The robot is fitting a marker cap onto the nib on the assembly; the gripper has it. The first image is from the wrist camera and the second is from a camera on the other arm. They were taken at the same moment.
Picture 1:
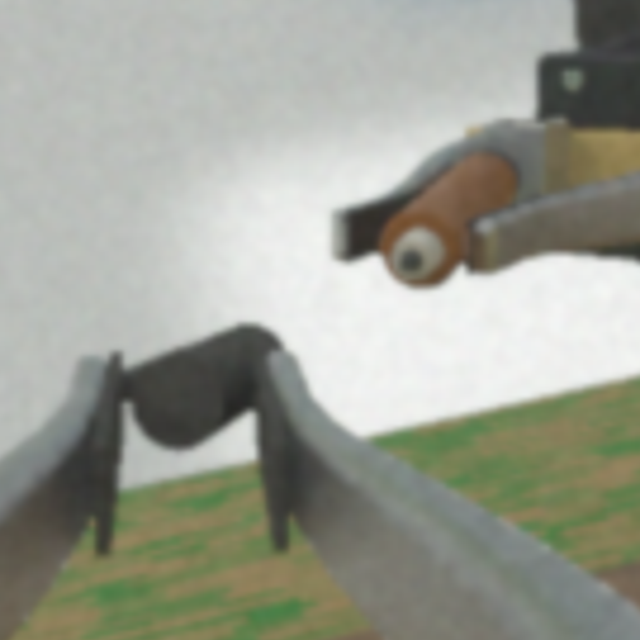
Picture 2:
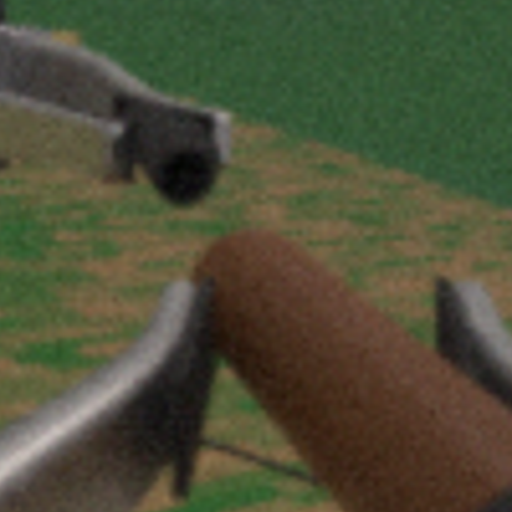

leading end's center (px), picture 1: (250, 362)
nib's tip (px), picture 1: (406, 266)
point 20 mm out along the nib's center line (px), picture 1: (381, 292)
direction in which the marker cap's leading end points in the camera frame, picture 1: [0.31, -0.06, 0.95]
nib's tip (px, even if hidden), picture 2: (224, 264)
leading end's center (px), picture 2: (185, 176)
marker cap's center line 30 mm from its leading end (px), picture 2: (148, 128)
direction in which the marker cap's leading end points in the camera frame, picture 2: [0.27, 0.27, -0.93]
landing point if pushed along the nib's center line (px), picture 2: (287, 261)
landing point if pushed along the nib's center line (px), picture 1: (359, 265)

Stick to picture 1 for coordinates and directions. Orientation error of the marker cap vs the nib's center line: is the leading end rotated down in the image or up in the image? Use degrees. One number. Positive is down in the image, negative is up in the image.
7.1

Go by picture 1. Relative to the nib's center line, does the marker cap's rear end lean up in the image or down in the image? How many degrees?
up, 7.1 degrees
